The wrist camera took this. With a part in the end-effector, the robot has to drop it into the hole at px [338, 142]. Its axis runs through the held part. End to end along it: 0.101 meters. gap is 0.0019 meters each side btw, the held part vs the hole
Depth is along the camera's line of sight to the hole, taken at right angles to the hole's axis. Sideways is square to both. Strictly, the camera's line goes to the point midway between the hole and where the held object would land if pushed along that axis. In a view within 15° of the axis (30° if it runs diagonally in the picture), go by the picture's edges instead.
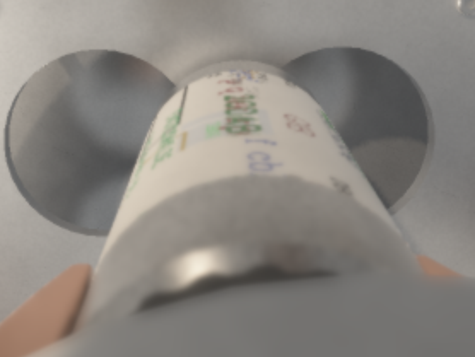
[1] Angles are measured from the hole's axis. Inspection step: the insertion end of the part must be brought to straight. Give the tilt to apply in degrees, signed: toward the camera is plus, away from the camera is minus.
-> -2°

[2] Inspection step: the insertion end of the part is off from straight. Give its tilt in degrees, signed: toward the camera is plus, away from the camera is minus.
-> 2°

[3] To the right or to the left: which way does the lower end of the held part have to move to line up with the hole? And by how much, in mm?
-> 21 mm right

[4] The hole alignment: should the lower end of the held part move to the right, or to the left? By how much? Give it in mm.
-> 21 mm right

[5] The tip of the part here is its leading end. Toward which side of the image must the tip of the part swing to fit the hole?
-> Left

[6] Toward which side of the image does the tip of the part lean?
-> Right
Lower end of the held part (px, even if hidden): (239, 146)
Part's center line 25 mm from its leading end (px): (243, 188)
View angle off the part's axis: 19 degrees
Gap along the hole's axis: 2 mm
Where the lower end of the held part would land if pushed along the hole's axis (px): (238, 145)
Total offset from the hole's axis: 24 mm
